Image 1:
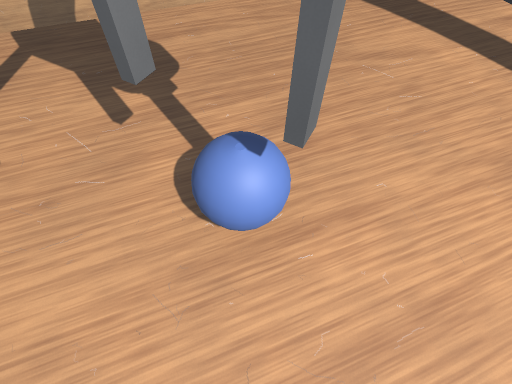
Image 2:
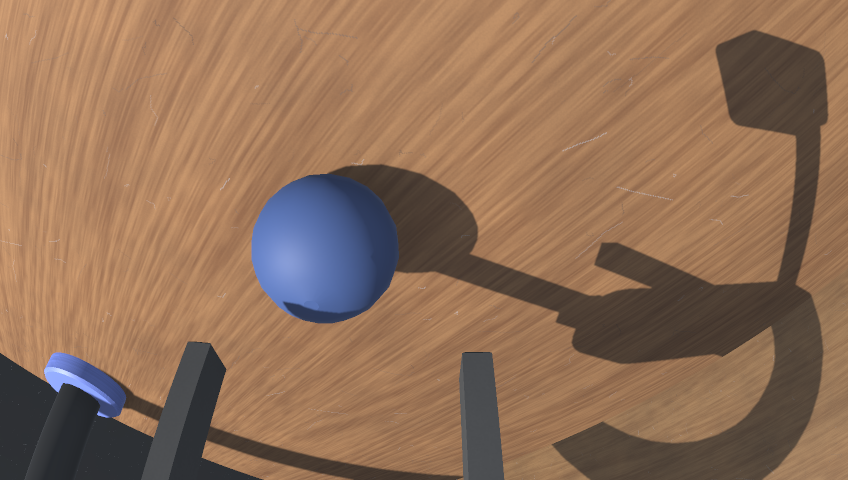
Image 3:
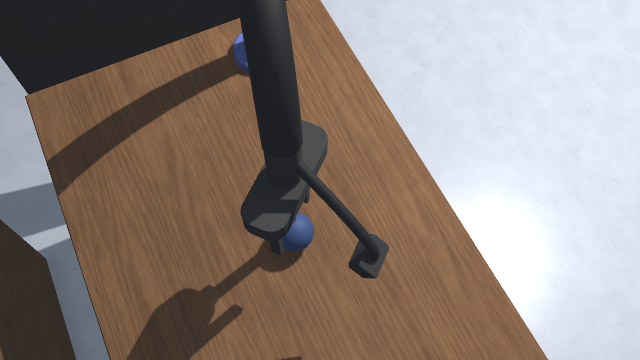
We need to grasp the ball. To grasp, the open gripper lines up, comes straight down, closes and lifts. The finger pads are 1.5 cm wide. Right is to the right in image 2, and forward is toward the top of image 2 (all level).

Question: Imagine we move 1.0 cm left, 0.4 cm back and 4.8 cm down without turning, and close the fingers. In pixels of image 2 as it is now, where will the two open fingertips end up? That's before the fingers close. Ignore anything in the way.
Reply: [236, 260] and [427, 262]

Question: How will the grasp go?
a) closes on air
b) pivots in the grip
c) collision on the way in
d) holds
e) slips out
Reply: d
